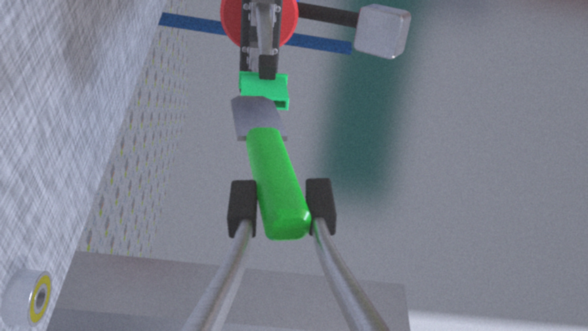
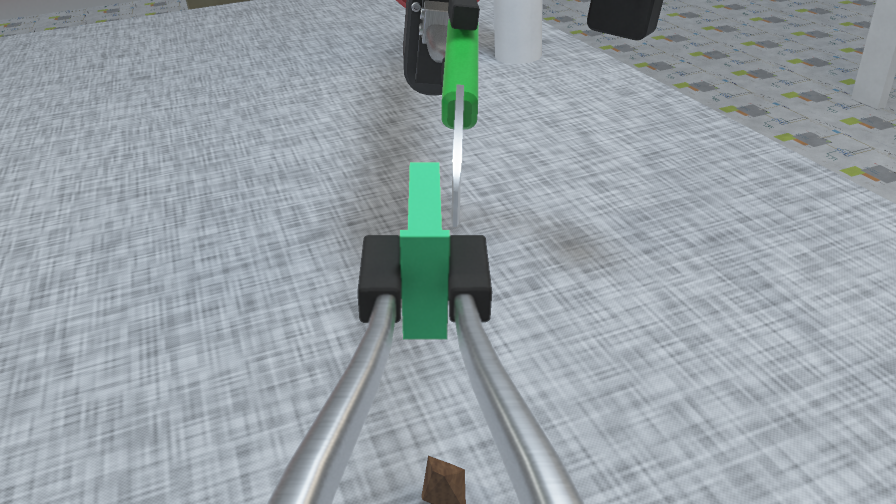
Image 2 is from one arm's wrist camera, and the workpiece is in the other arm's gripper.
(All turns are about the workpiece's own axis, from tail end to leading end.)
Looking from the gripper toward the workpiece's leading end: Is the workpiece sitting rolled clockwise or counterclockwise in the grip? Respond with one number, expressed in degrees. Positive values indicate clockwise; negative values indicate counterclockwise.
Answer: 5
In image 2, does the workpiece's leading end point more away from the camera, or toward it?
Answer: toward
